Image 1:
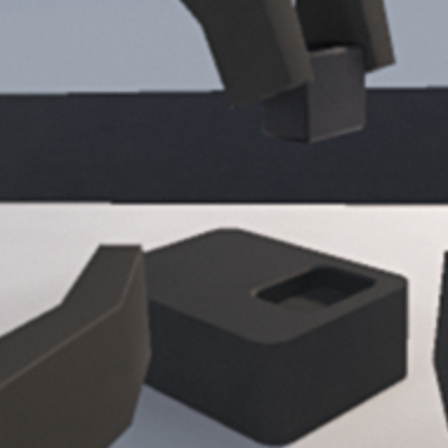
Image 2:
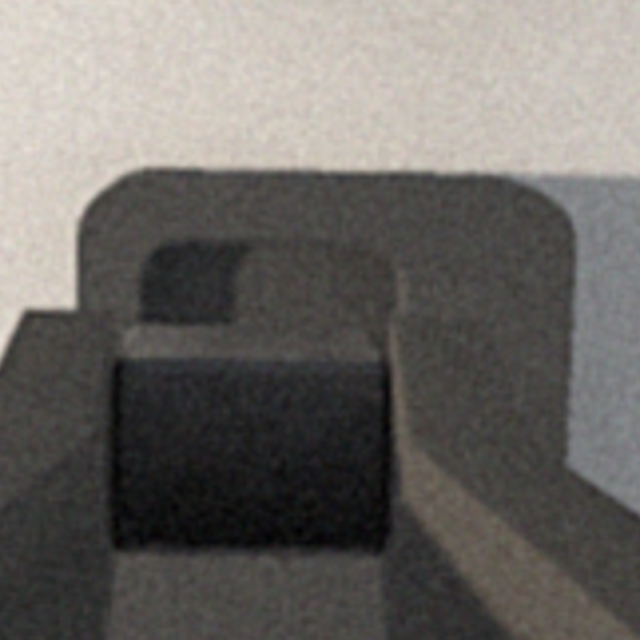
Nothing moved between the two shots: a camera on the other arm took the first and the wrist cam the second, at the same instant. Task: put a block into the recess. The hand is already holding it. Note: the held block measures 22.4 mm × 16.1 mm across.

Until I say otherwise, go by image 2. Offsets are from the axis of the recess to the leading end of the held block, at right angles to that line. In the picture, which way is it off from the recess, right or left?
left
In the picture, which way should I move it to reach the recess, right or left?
right
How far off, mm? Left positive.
2.4 mm
